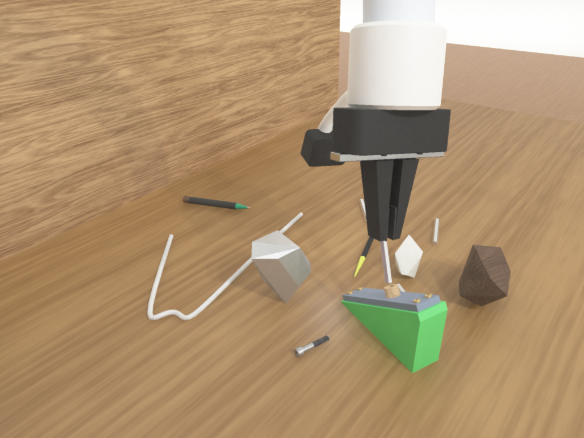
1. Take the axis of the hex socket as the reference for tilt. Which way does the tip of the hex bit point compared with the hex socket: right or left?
Left
